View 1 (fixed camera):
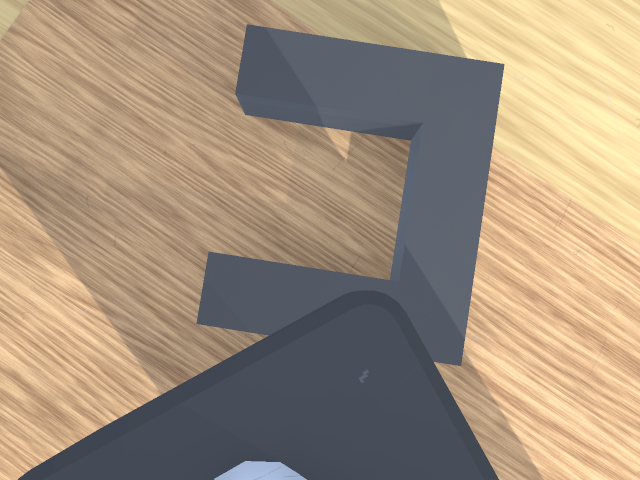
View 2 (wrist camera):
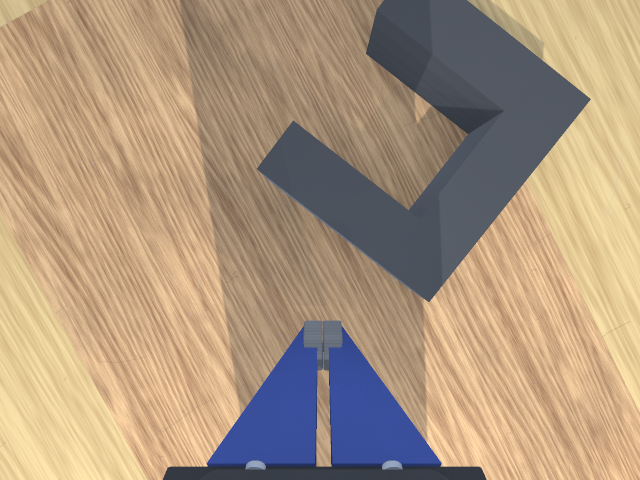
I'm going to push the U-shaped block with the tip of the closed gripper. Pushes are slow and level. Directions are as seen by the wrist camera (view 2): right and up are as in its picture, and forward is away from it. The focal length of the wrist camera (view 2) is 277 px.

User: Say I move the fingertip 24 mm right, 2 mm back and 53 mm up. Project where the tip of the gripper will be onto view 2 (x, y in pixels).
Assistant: (372, 217)

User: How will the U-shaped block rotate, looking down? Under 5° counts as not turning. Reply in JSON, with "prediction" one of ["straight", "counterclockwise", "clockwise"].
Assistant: {"prediction": "straight"}
